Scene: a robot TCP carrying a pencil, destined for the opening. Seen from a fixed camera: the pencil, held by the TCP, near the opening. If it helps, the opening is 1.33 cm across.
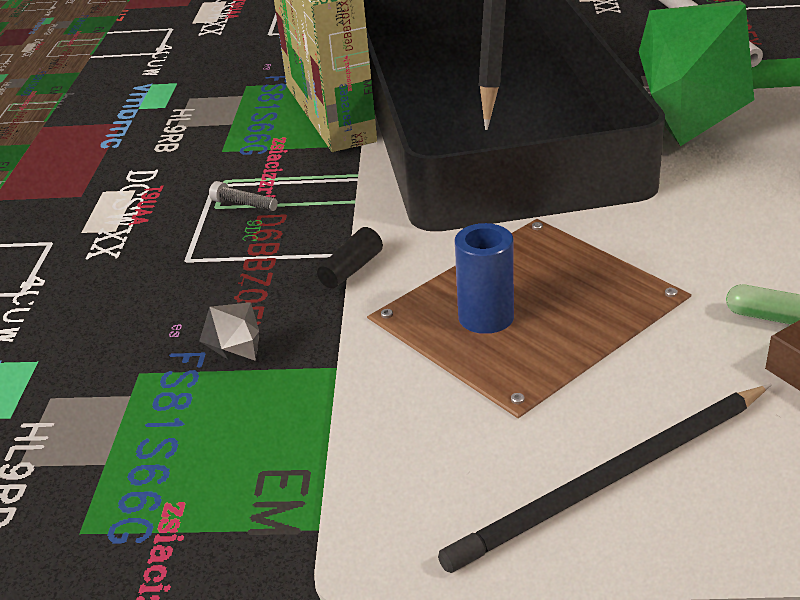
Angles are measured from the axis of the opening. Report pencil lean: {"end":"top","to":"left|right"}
{"end":"top","to":"right"}
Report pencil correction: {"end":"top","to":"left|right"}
{"end":"top","to":"left"}
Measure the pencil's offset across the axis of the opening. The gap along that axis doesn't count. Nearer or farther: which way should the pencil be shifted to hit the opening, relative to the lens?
Nearer
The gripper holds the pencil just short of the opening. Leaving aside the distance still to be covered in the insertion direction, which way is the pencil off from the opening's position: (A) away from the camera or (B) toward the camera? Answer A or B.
A
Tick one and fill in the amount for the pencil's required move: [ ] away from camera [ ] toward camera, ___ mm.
Toward camera, 1 mm
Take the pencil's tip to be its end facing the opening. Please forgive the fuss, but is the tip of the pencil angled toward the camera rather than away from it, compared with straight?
Yes
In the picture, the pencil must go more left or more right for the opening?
More left
